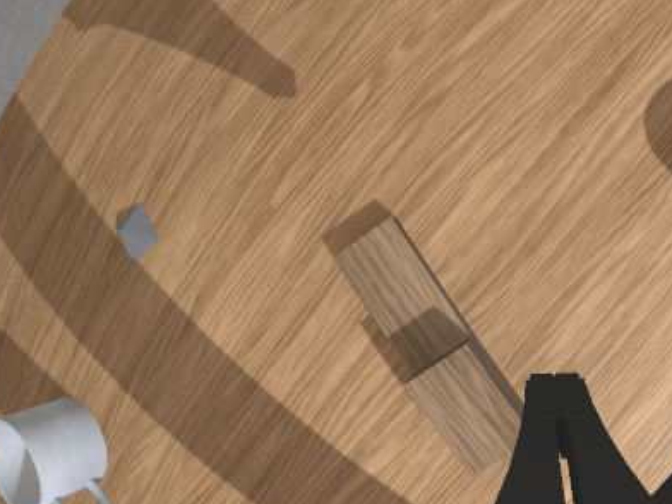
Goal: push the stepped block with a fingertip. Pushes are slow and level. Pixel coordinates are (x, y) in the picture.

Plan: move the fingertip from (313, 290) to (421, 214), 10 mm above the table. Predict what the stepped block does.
It slides, and turns clockwise by about 35° (seen from above).

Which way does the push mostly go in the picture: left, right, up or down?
right
